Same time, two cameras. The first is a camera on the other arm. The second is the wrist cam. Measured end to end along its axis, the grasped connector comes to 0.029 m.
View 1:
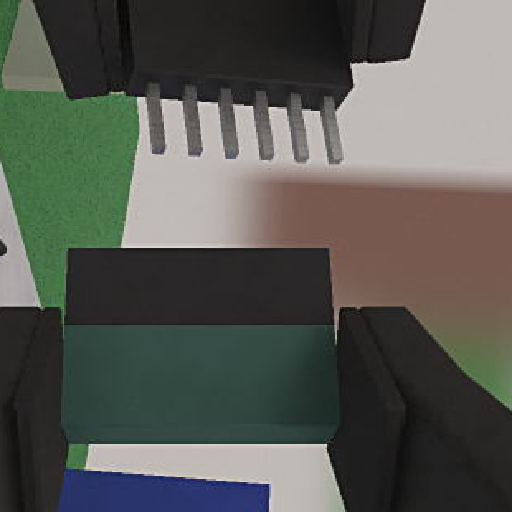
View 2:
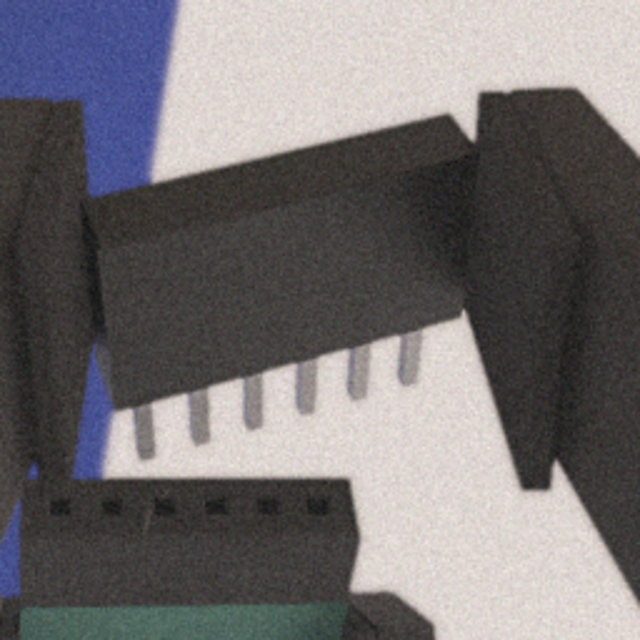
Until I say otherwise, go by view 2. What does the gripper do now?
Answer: Swing the grasped connector's back end 5° to the right and 4° away from the viewer, pivoting on its leading end. Twist it 15° clockwise, as seen from its back end. Move the grasped connector 7.4 mm to the left and 0.6 mm away from the viewer. Then slide it straight in.
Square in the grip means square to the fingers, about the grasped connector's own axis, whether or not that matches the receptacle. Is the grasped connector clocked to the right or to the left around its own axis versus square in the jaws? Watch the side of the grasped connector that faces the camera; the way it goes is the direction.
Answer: right
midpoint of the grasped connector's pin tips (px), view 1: (249,156)
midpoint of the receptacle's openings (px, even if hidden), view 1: (197,260)
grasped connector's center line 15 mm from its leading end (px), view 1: (236,60)
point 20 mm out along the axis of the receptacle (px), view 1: (195,130)
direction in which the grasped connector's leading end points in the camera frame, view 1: [0.10, 0.96, -0.28]
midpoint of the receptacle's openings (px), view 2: (190,505)
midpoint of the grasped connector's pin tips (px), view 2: (279,416)
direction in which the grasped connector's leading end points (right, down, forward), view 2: [0.02, 0.74, 0.68]
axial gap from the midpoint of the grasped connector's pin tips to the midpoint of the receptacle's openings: 14.6 mm
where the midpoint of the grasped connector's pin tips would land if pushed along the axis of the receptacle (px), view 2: (264,519)
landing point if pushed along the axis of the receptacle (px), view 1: (253,253)
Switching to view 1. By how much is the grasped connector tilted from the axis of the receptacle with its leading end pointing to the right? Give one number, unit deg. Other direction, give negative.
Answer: +5
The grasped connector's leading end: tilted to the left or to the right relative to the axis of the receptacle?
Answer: right
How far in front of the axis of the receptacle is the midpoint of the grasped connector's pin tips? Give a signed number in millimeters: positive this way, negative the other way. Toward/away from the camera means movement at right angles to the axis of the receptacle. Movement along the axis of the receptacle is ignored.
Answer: +1.4
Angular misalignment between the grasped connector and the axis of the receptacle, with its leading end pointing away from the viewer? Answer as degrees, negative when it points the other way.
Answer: +3
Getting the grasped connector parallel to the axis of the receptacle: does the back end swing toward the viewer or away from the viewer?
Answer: away
